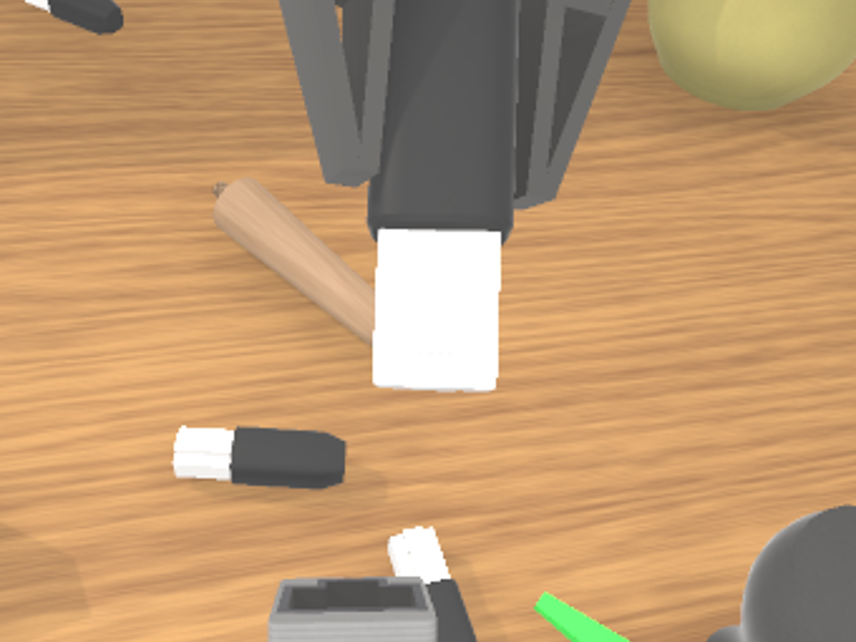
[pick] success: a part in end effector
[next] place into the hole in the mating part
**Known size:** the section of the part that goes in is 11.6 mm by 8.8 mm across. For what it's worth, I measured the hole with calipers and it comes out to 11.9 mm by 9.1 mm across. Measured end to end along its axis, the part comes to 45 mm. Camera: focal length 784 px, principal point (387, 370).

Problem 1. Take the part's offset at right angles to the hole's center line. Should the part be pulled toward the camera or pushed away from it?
pulled
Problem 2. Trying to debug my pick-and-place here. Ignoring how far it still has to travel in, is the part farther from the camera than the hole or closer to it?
Farther
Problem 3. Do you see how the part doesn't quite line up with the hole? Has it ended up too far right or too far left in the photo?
It's ended up too far right.
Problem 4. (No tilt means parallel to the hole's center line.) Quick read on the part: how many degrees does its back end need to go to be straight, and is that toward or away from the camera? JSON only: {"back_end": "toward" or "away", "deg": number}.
{"back_end": "toward", "deg": 4}
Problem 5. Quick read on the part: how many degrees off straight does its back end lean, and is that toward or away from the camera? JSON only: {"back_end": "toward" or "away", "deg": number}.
{"back_end": "away", "deg": 4}
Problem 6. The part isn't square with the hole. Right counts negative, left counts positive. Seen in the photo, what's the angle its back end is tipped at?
-3°
